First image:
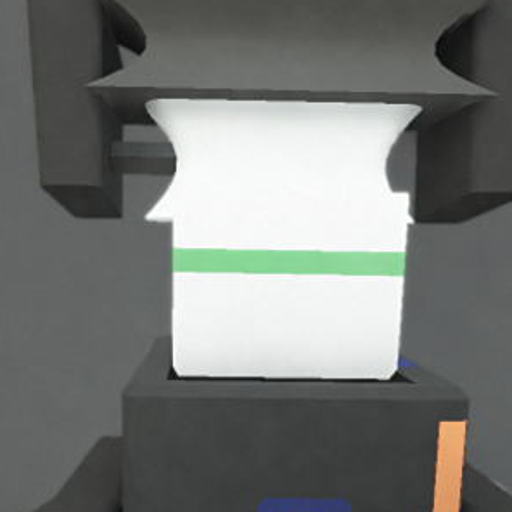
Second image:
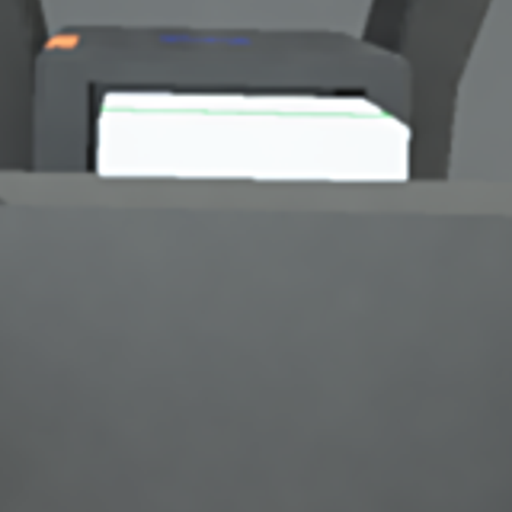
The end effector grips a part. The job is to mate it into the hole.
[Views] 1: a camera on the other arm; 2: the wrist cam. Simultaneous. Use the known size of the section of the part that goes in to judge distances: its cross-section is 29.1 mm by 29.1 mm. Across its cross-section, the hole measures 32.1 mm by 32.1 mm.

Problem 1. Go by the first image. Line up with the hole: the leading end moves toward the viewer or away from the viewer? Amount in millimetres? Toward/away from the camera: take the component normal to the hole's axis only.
0 mm
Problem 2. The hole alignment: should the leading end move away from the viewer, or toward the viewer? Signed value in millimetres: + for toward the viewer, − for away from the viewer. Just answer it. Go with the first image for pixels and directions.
0
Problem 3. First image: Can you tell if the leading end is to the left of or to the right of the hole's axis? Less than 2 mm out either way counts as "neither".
neither
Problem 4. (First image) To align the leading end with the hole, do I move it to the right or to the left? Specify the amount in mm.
1 mm right
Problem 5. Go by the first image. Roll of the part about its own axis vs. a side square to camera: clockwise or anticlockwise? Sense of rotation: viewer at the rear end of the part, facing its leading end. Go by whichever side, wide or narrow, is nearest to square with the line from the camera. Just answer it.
anticlockwise
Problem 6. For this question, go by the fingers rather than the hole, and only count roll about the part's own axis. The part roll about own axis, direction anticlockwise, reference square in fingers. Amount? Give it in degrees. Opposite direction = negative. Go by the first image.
0.0
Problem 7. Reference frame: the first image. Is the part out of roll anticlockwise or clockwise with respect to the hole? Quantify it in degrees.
0.0°
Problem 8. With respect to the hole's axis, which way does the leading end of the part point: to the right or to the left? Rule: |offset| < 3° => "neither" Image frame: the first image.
neither
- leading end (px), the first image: (272, 359)
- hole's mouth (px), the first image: (276, 360)
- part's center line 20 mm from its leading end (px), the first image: (277, 225)
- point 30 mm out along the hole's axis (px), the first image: (283, 157)
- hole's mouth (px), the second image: (223, 222)
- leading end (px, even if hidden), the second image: (230, 219)
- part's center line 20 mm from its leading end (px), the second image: (246, 266)
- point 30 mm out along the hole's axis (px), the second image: (249, 302)
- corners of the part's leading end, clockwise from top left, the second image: (113, 98), (353, 103), (344, 338), (108, 334)
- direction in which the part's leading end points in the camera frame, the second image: [-0.02, -0.07, 1.00]
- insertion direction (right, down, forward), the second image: [-0.02, -0.07, 1.00]
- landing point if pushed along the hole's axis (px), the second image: (230, 219)
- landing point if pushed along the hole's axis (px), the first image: (272, 360)
